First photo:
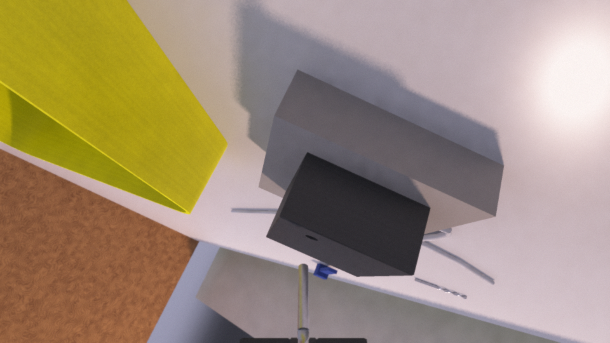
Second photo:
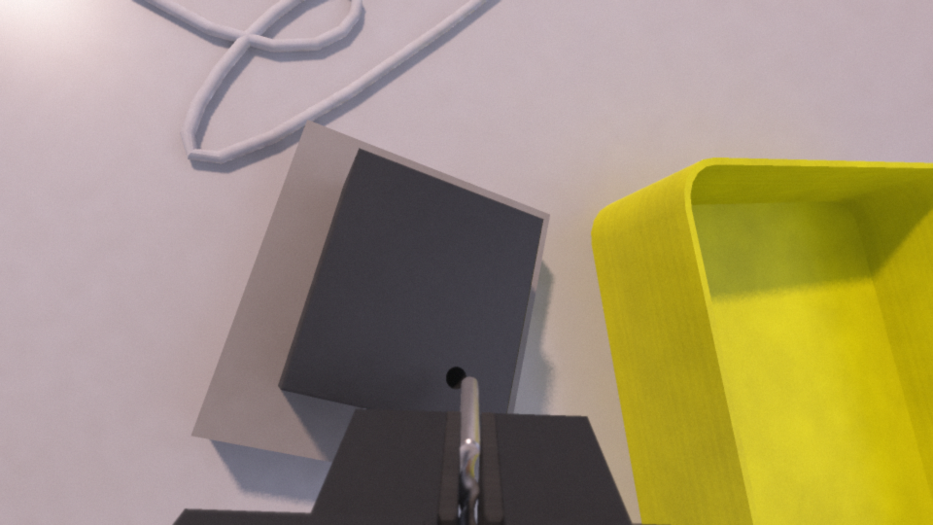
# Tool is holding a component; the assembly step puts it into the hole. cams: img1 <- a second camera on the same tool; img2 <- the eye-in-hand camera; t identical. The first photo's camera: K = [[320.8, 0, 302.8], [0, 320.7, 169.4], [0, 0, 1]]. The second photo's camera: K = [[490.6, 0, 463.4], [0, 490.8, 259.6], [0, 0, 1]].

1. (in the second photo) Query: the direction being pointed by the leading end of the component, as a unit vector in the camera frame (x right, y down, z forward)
[0.02, -0.24, 0.97]

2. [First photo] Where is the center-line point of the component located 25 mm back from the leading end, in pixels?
[303, 337]

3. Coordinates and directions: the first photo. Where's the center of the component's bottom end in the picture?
[303, 265]

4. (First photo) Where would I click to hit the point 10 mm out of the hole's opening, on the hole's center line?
[301, 263]

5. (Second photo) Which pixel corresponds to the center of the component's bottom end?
[469, 383]

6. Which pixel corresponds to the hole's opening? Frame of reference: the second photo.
[456, 377]

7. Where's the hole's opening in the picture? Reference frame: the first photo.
[311, 237]

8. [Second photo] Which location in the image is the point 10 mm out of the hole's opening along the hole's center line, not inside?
[472, 378]

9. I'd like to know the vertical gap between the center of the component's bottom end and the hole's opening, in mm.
10.8 mm

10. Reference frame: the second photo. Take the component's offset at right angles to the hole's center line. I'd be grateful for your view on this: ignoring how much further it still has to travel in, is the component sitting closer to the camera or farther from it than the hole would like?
closer

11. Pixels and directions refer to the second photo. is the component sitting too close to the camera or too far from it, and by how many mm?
too close to the camera, 0.9 mm

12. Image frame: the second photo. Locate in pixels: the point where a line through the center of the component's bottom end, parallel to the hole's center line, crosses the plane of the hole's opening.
[452, 382]

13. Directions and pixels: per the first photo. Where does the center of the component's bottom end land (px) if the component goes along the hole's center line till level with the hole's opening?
[313, 238]

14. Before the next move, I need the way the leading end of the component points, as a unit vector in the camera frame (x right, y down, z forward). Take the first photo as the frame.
[0.00, -0.64, 0.77]

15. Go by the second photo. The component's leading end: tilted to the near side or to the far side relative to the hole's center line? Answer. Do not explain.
far side

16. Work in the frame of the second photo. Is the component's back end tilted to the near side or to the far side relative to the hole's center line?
near side

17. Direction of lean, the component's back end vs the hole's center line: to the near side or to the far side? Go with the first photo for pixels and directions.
near side

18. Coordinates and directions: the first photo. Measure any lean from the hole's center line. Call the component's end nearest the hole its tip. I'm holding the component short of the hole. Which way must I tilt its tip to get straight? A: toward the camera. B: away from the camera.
A
